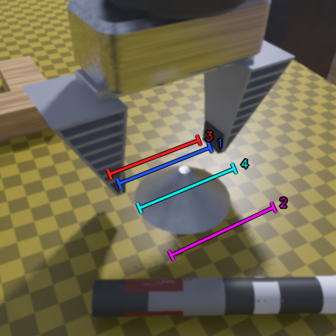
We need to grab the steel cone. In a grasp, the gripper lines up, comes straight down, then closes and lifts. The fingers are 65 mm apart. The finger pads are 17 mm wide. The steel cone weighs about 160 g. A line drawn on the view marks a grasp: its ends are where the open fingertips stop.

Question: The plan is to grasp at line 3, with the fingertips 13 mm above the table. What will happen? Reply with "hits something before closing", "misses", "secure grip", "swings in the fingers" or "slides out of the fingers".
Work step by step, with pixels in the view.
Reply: Open fingertips: (109, 174) and (198, 140)
Way in: clear.
Between the pads: nothing. They close 5 mm short of it.
Answer: misses
